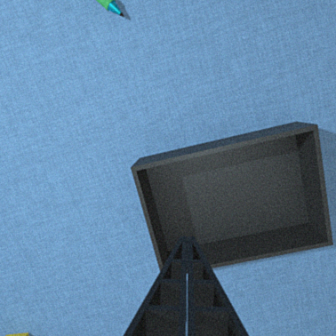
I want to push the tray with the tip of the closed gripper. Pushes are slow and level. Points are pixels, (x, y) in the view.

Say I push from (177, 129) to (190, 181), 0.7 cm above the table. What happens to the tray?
It slides, and turns counterclockwise by about 15° (seen from above).
